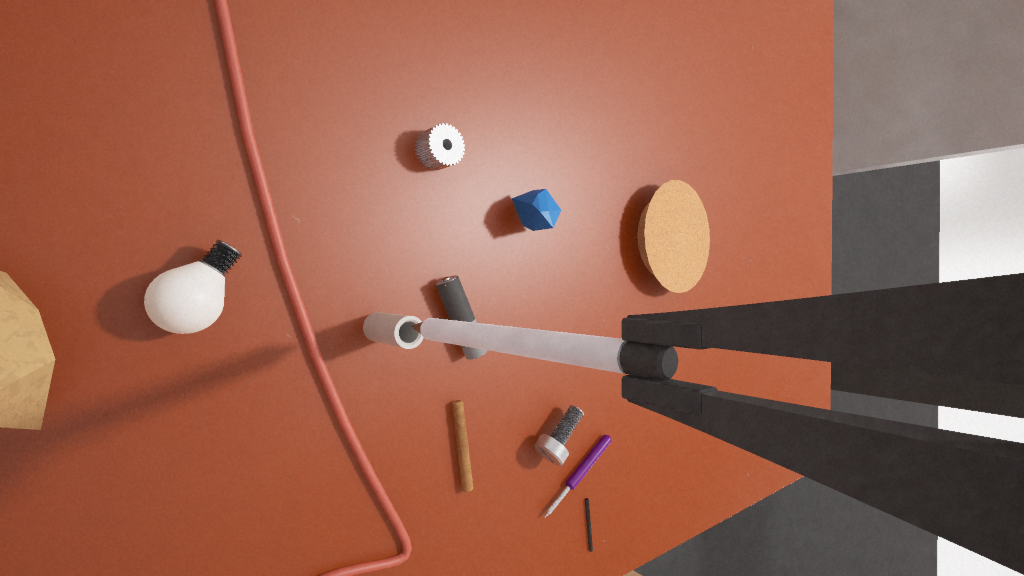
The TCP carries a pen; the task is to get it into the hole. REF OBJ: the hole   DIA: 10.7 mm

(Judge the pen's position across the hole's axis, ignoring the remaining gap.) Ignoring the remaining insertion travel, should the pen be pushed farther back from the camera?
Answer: Yes.

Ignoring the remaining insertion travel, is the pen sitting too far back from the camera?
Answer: No.

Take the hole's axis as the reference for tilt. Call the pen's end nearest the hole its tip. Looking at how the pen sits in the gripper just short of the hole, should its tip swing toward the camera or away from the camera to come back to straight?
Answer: Its tip should swing 2° away from the camera.

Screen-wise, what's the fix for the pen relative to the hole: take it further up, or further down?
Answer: Take it further down on the screen.
